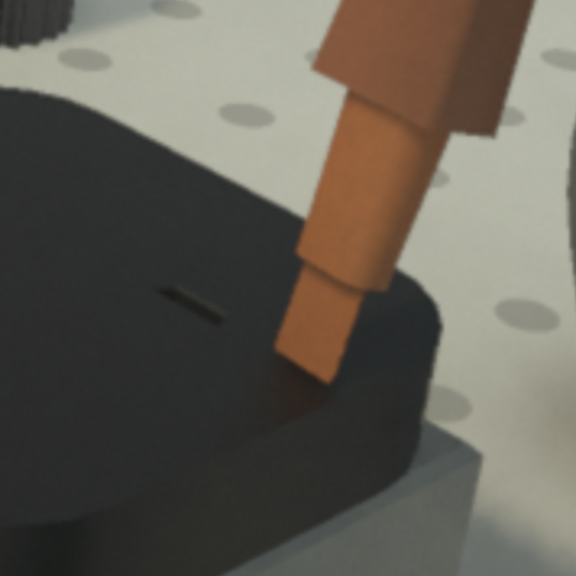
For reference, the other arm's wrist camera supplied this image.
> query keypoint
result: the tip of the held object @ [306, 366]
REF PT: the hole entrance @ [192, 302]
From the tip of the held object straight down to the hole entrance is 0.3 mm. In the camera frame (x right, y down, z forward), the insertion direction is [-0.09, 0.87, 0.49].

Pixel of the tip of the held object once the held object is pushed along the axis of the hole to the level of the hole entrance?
[305, 370]
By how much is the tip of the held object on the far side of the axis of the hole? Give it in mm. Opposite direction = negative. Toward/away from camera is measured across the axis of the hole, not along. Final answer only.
-7.0
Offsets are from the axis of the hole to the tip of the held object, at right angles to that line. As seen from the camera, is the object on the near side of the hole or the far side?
near
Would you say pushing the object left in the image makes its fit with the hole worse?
No
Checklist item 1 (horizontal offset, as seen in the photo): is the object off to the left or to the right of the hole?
Right
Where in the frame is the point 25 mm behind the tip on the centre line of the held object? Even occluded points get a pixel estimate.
[430, 24]
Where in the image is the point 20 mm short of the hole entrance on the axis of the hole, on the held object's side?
[230, 47]
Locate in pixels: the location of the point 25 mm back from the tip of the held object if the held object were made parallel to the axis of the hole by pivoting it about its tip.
[365, 32]
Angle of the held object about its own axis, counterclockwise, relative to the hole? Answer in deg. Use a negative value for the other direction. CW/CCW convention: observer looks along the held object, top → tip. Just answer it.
-8
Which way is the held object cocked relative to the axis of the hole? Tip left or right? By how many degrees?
left, 10°
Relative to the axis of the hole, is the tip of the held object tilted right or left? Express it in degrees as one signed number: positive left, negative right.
10
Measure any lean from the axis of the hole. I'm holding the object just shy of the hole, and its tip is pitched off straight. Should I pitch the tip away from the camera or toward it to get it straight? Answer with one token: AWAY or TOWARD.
AWAY
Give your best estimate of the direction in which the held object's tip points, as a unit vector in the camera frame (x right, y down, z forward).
[-0.29, 0.91, 0.29]
